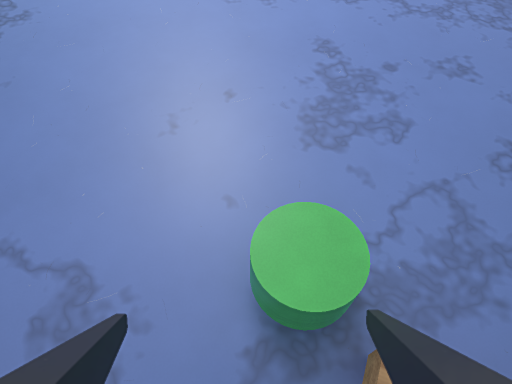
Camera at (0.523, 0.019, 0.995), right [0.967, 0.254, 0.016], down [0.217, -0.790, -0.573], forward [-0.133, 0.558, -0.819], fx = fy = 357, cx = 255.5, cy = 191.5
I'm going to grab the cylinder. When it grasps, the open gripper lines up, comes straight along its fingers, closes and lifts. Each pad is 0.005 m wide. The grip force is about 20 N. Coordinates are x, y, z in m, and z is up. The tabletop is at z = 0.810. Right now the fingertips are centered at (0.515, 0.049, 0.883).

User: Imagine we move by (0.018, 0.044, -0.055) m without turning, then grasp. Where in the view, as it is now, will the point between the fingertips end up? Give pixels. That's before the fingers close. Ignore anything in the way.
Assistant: (307, 272)

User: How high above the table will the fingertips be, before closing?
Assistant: 0.018 m

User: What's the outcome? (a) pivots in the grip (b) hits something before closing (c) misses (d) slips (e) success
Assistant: e

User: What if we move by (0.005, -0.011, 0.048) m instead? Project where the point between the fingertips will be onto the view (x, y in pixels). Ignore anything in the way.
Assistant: (256, 311)

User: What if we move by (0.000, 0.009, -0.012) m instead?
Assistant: (254, 303)

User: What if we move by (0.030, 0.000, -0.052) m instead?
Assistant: (319, 373)

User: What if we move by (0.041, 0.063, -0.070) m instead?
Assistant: (350, 260)
